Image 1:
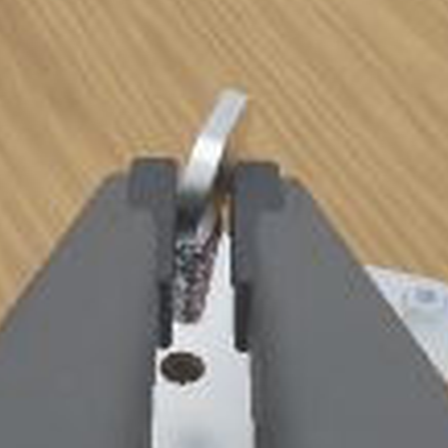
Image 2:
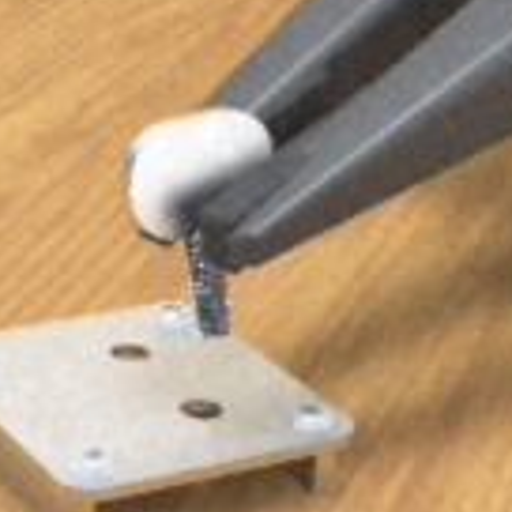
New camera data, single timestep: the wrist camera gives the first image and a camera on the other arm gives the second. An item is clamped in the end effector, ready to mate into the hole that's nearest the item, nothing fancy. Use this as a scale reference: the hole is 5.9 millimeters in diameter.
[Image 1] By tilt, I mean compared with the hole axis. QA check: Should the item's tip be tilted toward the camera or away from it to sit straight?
The tip should be tilted 4° away from the camera.

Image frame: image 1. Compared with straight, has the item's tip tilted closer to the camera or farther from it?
Closer to the camera.

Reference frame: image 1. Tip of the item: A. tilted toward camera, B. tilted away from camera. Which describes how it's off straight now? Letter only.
A

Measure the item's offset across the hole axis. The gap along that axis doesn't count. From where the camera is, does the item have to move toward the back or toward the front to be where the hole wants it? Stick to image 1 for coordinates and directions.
back

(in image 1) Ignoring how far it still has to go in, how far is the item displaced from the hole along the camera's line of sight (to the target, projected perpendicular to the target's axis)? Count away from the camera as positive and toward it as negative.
-1.2 mm

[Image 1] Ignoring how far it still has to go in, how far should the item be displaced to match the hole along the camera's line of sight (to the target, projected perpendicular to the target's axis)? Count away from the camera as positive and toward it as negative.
+1.2 mm

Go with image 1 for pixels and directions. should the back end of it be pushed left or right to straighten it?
left

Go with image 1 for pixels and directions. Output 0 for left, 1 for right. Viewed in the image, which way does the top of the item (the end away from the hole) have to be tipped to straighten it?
0

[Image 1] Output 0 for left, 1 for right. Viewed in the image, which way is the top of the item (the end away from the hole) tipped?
1
